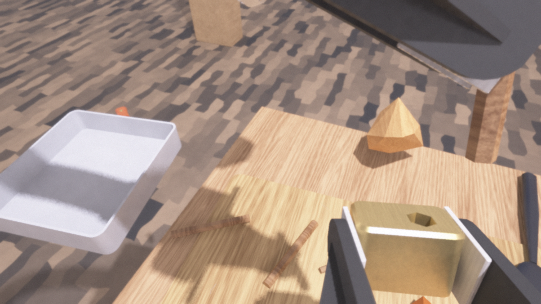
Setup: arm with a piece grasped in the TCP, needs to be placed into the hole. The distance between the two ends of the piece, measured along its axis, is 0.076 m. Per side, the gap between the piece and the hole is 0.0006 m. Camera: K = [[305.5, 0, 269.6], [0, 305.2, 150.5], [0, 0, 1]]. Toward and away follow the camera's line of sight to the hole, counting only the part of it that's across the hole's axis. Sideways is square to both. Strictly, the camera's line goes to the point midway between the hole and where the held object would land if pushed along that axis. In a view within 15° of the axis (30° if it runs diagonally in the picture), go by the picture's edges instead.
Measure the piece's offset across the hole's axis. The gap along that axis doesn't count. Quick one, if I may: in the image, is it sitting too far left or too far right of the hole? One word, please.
right
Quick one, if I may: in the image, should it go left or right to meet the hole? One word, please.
left
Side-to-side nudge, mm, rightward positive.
-12.5 mm
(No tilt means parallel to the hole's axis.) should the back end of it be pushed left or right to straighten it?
right
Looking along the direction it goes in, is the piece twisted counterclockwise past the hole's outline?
Yes.
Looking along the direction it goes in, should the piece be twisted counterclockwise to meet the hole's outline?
No.
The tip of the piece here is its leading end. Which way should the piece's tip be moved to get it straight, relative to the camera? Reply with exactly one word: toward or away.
toward
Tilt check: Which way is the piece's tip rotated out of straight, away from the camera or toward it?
The tip is rotated 5° away from the camera.
